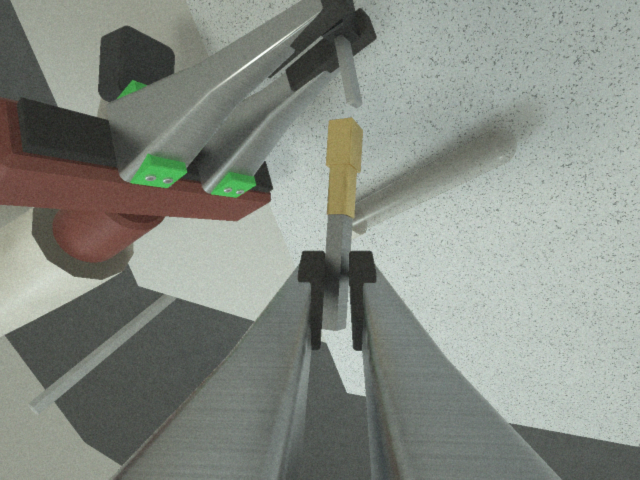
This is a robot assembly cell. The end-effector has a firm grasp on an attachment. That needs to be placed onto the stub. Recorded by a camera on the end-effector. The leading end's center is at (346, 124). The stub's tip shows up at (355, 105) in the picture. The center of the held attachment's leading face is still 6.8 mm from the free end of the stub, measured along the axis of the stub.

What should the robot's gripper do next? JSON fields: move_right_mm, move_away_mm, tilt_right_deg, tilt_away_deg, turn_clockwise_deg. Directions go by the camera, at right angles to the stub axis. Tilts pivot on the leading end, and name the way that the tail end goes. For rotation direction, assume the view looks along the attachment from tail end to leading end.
{"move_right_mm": 4.1, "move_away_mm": 1.9, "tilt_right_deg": 14, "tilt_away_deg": -1, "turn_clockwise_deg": -11}

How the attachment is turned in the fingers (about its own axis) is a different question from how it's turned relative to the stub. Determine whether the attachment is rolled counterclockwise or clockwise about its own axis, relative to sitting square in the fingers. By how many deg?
22° counterclockwise

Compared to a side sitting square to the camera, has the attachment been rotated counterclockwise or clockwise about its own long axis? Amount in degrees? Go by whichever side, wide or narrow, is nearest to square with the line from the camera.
22° counterclockwise

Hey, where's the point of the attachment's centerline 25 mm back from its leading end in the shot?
(341, 198)

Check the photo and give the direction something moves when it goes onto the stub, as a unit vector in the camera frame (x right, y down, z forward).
[-0.17, -0.98, 0.13]

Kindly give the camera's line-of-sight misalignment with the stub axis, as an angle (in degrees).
64

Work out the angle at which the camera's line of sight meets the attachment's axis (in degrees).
68

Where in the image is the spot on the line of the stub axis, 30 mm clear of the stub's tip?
(372, 190)

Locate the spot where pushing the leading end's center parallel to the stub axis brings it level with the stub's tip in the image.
(342, 106)

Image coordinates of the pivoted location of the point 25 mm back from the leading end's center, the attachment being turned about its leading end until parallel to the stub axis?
(360, 196)

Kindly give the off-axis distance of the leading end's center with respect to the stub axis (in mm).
4.6
